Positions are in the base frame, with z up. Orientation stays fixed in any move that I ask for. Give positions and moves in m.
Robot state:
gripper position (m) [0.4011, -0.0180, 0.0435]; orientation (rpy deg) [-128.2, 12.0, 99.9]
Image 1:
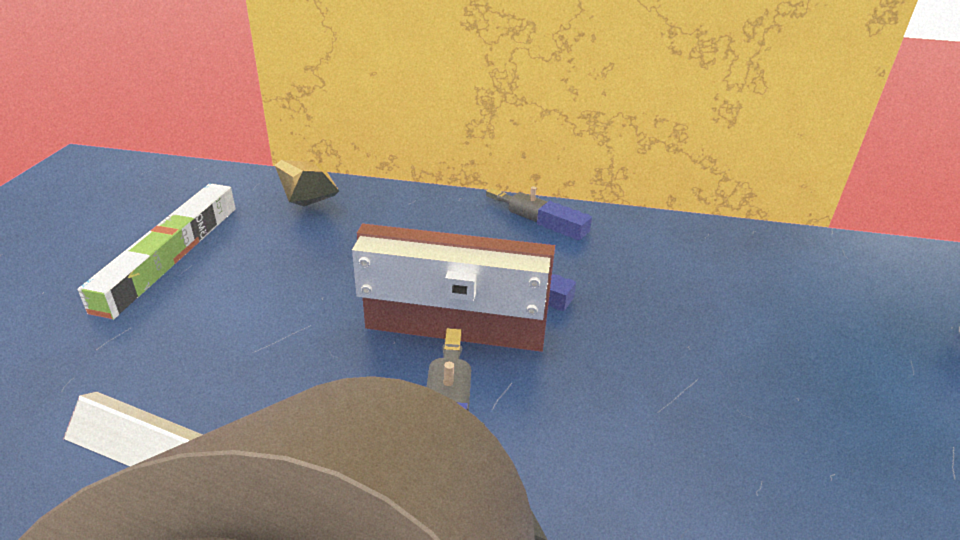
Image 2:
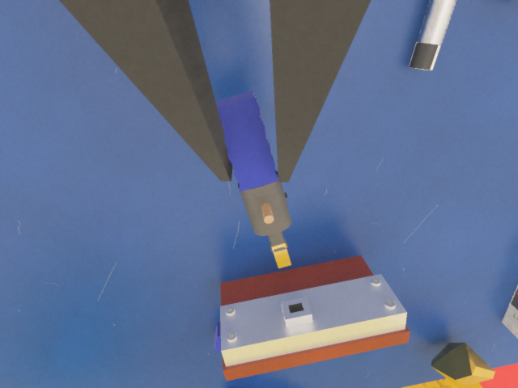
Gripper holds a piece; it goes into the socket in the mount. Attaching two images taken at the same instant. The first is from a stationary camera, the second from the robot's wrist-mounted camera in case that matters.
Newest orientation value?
[-128.2, 12.0, 99.9]
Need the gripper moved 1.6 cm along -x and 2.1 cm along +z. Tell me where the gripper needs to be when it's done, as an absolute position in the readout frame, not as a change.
[0.3851, -0.0180, 0.0645]
